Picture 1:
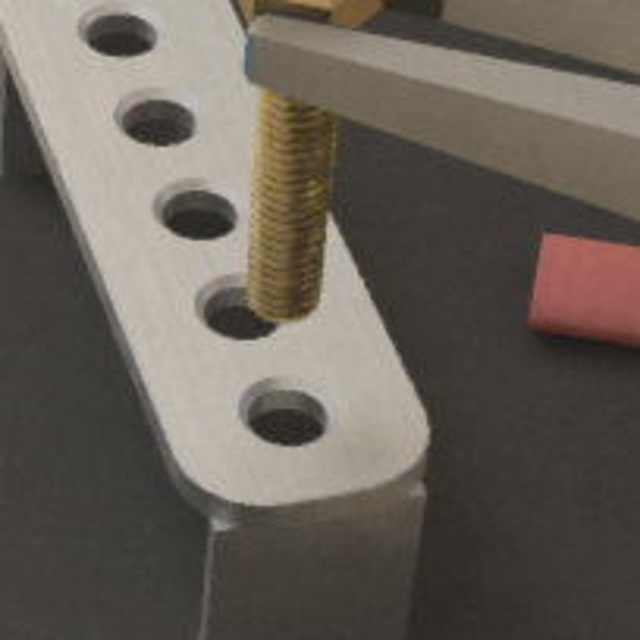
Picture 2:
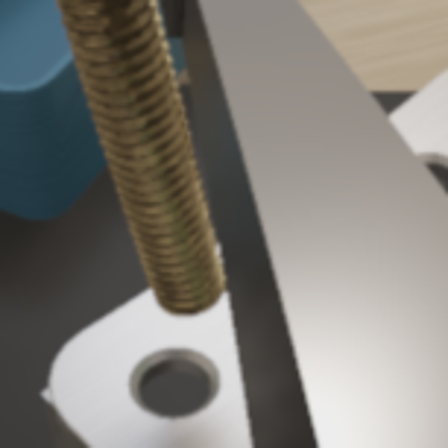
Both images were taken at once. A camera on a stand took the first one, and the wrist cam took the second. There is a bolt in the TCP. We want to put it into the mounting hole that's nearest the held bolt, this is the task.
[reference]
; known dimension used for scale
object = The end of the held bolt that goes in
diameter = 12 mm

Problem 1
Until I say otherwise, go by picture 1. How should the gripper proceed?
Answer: Tilt the bolt's upper end 9° away from the camera, pivoting on its lower end. Shift the bolt 2.7 mm right and 4.1 mm toward the camera. Then slide it straight in.
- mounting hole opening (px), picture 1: (288, 410)
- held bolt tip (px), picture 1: (283, 296)
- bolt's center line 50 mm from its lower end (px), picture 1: (299, 80)
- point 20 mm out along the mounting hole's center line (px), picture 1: (298, 320)
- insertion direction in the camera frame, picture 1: [0.01, 0.68, 0.74]
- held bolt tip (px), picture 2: (190, 291)
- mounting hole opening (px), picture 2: (174, 382)
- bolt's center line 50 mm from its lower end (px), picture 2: (119, 49)
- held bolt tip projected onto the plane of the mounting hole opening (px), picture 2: (191, 364)
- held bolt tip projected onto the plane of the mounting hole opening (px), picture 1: (273, 391)
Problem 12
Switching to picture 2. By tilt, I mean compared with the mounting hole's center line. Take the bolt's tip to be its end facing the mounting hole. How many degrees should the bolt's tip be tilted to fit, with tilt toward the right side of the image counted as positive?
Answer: -9°
